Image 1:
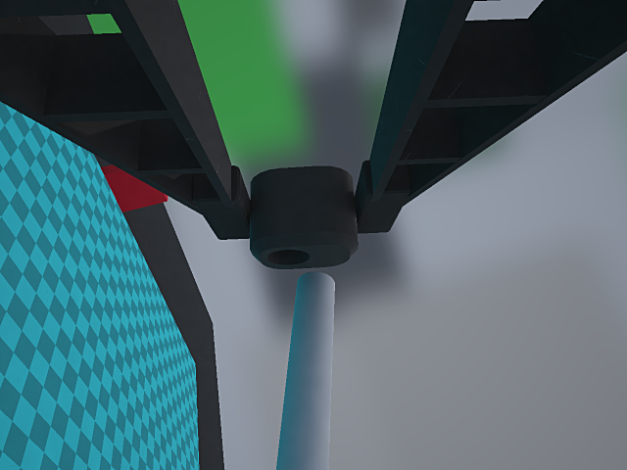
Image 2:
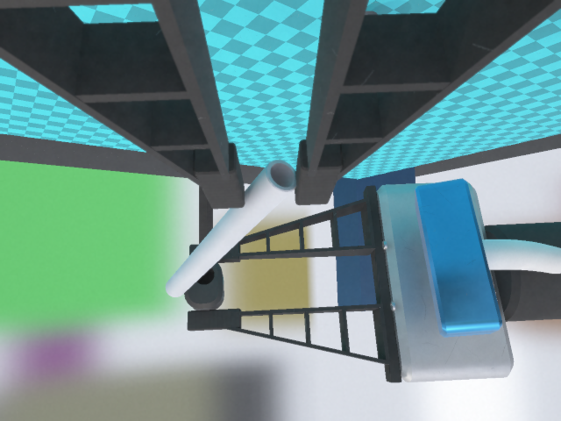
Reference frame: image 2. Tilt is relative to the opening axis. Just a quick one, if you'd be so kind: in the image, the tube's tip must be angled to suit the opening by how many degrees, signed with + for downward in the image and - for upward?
-7°
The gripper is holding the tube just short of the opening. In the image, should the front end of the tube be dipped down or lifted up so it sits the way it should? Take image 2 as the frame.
up
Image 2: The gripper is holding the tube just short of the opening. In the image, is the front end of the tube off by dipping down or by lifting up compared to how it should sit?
down
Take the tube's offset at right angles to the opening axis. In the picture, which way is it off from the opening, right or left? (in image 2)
left
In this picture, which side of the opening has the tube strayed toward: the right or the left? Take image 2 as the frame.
It has strayed toward the left.
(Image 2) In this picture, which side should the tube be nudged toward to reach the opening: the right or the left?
It should be nudged toward the right.
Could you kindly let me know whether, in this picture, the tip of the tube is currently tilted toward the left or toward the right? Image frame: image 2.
The tip is tilted toward the left.
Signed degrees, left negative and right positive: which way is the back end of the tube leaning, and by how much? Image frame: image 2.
+22°
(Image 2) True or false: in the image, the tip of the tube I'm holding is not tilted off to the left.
False
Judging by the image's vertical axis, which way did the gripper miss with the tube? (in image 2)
Down
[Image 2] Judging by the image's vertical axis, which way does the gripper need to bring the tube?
Up
